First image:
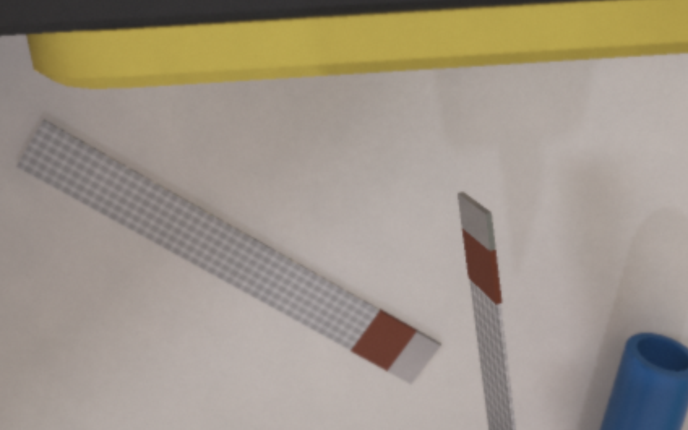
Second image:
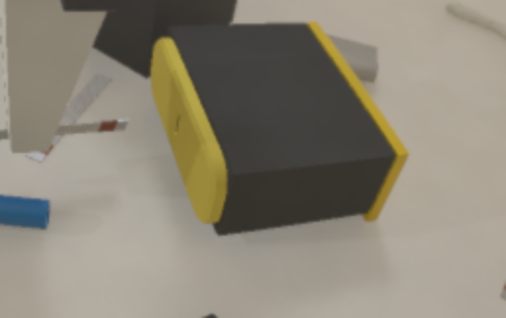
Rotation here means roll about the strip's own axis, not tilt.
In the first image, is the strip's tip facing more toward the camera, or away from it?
Toward
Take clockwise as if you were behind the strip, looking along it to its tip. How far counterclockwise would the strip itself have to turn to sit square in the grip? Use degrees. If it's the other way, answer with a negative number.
+21
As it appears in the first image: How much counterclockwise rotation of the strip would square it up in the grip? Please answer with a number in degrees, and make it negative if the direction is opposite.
-21
